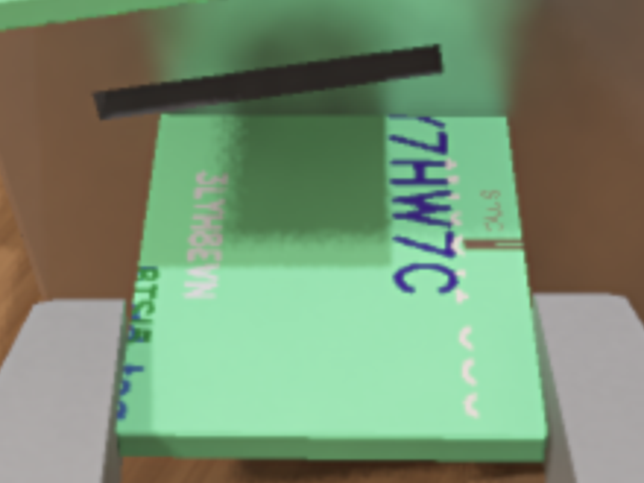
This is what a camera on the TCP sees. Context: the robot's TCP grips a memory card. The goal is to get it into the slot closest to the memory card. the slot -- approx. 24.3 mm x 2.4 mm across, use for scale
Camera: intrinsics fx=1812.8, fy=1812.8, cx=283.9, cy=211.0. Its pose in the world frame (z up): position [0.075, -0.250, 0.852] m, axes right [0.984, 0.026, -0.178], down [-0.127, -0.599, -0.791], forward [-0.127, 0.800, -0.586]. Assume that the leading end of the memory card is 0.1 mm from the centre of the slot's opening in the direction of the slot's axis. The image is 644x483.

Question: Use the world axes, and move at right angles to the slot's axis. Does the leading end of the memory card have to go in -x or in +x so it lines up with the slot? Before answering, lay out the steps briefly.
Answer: Move right ≈ -4.7 mm, along [0.98, 0.00, -0.20]
Move away from the camera ≈ -3.4 mm, along [-0.20, 0.00, -0.98]
x: -4.7 × 0.98 + -3.4 × -0.2 = -3.9 mm
So: -x
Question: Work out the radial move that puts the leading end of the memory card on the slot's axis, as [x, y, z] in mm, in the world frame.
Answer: [-3.9, 0.0, 4.2]
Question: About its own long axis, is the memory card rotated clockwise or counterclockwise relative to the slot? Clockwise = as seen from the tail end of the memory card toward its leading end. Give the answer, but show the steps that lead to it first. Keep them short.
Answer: Across its leading end, its midline runs from [161, 125] to [504, 127]
Matched to the slot, that would run from [165, 149] to [504, 103]
So it's rolled about 10° clockwise
So: Clockwise
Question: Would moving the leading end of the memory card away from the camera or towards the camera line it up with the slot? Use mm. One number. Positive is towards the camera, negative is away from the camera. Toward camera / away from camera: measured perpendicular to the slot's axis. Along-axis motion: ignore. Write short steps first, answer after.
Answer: Leading end at [332, 126], slot at [266, 82]
Gap along the axis ≈ 0.1 mm
Pushed straight in, it lands at [332, 125]
Its miss has a component of 40.3 px away from the camera
Scale that way ≈ 12.02 px/mm
Offset = 40.3 / 12.02 = 3.4 mm
So: 3.4
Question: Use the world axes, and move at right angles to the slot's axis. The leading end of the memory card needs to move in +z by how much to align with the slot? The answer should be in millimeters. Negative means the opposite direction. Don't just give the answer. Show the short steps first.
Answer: Move right ≈ -4.7 mm, along [0.98, 0.00, -0.20]
Move away from the camera ≈ -3.4 mm, along [-0.20, 0.00, -0.98]
z: -4.7 × -0.2 + -3.4 × -0.98 = 4.3 mm
So: 4.3
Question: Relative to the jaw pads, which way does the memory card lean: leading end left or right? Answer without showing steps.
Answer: Right
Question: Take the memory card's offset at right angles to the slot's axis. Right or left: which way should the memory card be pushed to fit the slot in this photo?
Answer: It should be pushed to the left.
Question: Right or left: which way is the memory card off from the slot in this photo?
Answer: It's off to the right.
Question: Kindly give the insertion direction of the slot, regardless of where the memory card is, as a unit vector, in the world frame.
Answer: [0.00, 1.00, 0.00]
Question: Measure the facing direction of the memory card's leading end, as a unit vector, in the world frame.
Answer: [0.00, 1.00, 0.00]
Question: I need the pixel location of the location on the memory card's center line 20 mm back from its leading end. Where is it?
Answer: [331, 310]
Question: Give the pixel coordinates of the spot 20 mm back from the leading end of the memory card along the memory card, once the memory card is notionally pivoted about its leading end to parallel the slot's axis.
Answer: [331, 310]
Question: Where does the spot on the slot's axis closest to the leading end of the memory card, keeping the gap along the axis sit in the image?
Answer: [266, 84]
